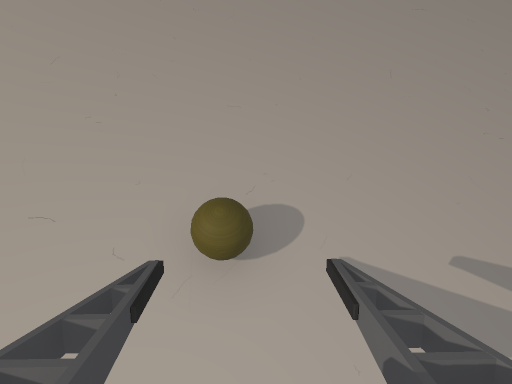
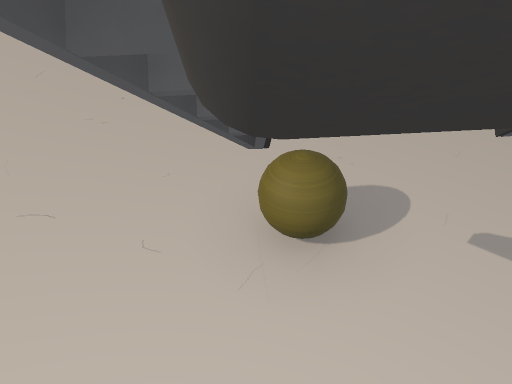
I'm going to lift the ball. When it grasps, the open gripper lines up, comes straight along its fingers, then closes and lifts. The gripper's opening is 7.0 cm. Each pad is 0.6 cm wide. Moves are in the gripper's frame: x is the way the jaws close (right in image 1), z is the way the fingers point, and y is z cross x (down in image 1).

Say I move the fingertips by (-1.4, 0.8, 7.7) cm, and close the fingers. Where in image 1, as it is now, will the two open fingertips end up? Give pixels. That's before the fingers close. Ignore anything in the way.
(170, 230) and (278, 229)

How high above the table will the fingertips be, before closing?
2.5 cm

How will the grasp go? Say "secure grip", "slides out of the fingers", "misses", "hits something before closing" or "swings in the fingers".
secure grip
